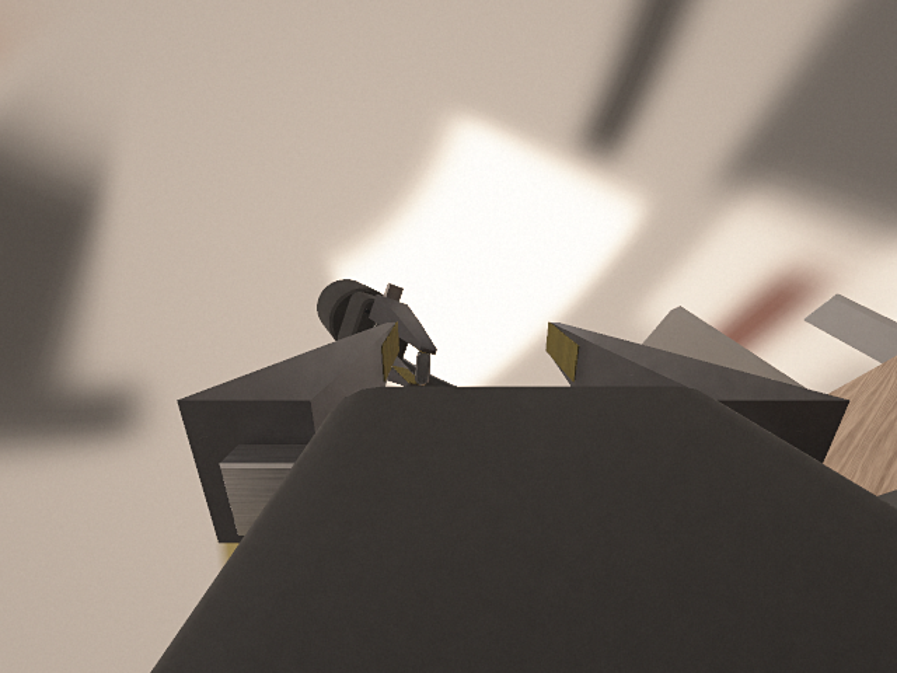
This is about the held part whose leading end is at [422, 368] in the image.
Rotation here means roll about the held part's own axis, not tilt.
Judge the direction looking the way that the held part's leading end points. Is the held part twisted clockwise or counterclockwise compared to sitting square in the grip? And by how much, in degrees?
clockwise, 15°

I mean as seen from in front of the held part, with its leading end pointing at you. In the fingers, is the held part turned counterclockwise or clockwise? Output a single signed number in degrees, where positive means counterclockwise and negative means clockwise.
+15

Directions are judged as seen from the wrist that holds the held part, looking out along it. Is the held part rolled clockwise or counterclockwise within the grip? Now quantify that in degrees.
clockwise, 15°

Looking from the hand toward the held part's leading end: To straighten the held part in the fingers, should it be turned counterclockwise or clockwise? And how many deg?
counterclockwise, 15°
